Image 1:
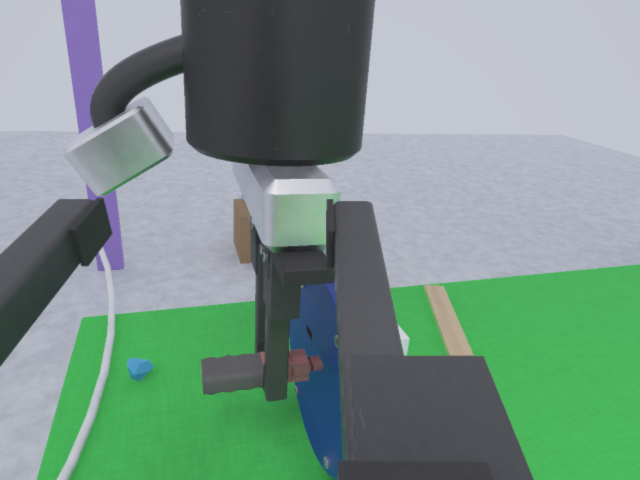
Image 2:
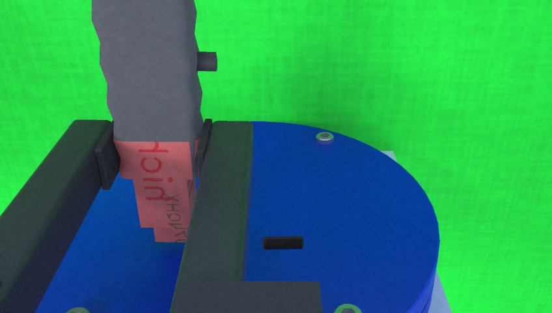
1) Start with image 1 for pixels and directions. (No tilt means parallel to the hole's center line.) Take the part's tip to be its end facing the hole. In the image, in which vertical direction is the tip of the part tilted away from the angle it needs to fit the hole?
Down
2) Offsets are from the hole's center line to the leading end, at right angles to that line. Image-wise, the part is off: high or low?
Low
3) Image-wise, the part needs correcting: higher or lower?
Higher
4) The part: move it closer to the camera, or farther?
Farther
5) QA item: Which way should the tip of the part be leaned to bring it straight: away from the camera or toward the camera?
The tip should be leaned 3° away from the camera.
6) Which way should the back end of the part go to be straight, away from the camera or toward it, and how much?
Toward the camera, 3 degrees.
